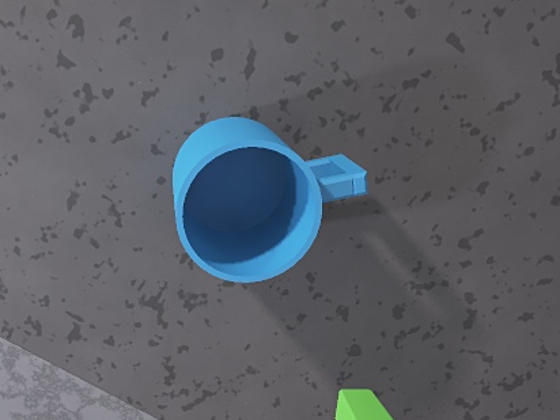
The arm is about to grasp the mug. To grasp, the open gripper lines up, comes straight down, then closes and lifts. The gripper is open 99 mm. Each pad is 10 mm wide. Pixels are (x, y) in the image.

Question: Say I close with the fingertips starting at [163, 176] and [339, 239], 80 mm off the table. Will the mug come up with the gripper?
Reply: Yes.
